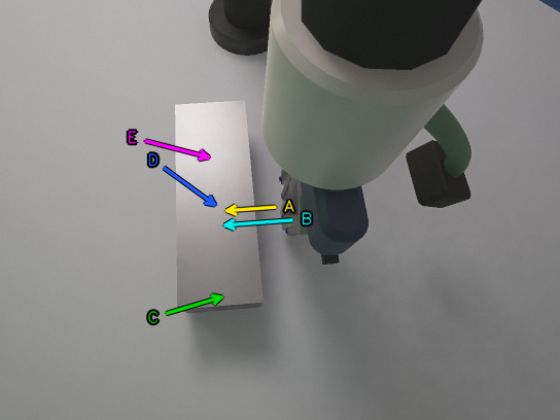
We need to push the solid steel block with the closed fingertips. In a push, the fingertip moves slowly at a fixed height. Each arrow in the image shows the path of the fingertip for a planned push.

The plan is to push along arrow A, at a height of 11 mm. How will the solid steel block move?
It slides along with almost no turn.
